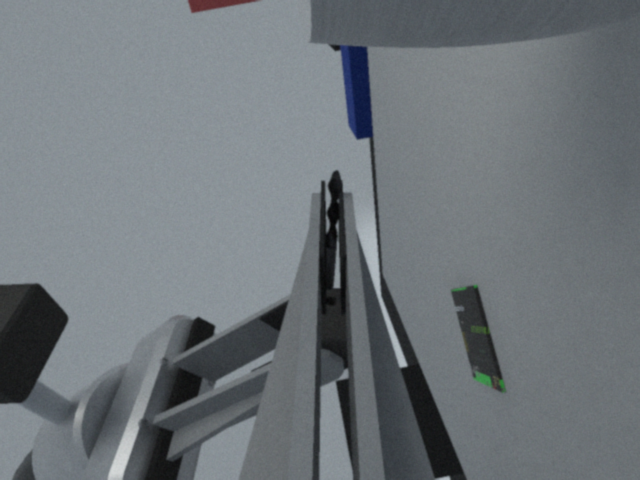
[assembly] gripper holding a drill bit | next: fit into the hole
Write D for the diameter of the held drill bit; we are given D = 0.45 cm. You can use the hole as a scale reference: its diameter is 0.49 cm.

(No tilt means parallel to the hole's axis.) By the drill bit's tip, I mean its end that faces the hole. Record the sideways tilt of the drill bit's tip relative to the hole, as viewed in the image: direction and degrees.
Left, 3°

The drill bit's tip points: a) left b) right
a

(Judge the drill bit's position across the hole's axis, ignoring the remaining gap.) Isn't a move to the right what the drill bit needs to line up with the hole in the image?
Yes

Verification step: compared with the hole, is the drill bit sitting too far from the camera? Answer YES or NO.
YES

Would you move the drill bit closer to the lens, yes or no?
Yes

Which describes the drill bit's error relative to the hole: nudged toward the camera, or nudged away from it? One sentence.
It's nudged away from the camera.

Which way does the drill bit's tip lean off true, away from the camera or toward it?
Away
